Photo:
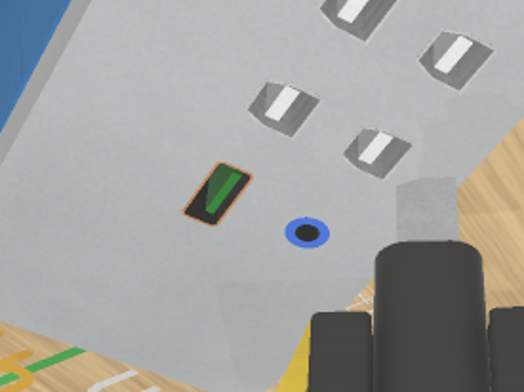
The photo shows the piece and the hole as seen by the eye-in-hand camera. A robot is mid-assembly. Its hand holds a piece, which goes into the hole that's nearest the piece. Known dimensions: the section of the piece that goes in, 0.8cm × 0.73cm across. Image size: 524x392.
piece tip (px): [426, 200]
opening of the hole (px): [453, 58]
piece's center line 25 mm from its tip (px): [431, 357]
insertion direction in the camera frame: [-0.06, -0.78, 0.62]
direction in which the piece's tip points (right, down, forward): [-0.06, -0.77, 0.63]
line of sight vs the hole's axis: 38°
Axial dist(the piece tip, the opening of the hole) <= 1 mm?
no
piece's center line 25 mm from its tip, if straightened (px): [431, 358]
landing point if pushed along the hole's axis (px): [423, 64]
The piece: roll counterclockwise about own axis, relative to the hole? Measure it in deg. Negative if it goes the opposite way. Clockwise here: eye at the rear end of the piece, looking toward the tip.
34
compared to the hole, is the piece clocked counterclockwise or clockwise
counterclockwise
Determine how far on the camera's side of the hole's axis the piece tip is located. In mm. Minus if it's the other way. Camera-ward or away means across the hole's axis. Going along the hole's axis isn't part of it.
-0.9
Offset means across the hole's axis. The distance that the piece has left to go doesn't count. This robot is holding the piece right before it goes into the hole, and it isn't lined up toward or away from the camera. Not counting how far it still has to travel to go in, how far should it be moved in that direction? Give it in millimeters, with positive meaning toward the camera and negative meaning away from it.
+0.9 mm
